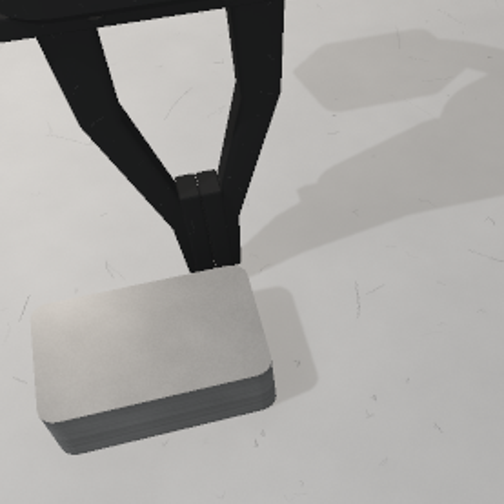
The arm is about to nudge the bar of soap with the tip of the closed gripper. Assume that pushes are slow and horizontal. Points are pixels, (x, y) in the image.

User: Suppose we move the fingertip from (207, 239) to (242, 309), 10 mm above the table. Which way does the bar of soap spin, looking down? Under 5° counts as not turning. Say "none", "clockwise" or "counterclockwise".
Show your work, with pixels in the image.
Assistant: In the image, it goes mostly down.
The center of mass is at (155, 357).
The push's line passes right of the center of mass.
Pushing down, right of the center of mass, turns it clockwise.
Answer: clockwise
